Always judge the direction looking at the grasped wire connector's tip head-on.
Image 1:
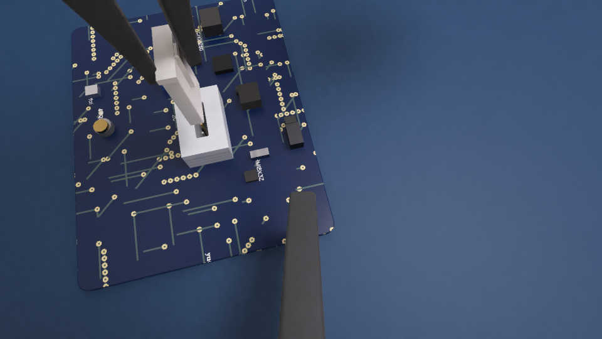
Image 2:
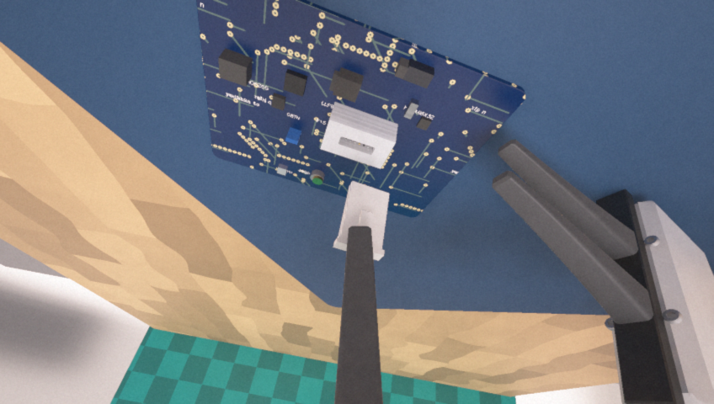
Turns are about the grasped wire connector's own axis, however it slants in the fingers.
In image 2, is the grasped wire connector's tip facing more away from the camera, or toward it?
away
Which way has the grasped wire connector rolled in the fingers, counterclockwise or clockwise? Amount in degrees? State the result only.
counterclockwise, 19°
